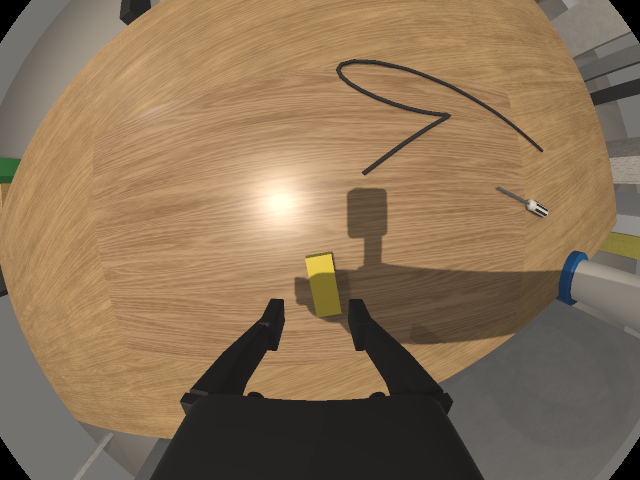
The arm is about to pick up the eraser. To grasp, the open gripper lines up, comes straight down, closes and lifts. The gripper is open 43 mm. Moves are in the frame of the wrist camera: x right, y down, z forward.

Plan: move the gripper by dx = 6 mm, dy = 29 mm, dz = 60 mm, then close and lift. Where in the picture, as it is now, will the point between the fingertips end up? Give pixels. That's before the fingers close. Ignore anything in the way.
(324, 322)

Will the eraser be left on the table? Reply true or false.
true
